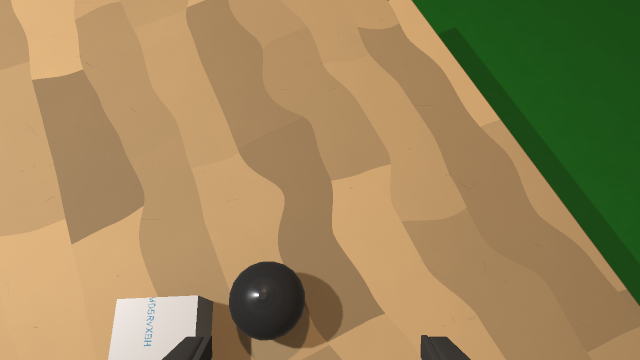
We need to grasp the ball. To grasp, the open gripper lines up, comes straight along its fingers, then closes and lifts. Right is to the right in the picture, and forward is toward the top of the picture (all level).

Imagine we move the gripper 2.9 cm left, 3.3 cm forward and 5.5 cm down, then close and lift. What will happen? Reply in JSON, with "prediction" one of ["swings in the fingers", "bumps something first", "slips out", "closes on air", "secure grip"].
{"prediction": "slips out"}

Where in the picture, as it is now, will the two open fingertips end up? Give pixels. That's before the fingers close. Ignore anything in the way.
(188, 273) and (329, 273)

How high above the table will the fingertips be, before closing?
3.4 cm
